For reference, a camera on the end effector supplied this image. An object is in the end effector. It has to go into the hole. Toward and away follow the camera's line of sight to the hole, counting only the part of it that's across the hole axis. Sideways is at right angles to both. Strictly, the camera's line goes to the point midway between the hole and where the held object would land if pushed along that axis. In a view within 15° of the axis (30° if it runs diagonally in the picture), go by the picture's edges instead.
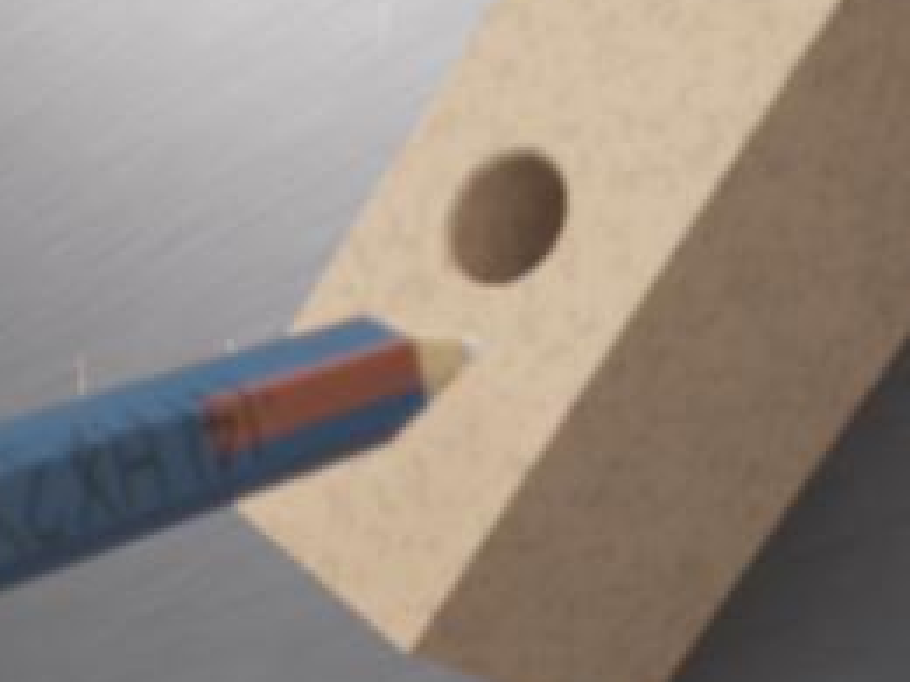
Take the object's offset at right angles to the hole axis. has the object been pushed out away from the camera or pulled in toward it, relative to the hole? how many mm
pulled in toward the camera, 12.5 mm
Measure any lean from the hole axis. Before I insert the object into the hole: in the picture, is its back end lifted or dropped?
Dropped
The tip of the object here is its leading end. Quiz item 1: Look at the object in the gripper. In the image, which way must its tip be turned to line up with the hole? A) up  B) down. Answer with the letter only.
B
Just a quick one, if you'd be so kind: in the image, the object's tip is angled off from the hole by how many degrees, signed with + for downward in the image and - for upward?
-25.2°
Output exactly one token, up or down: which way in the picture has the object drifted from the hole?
down
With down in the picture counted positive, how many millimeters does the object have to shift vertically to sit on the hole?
-9.7 mm
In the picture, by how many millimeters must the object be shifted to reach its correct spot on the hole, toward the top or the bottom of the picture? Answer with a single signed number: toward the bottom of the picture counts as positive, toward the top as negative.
-9.7 mm
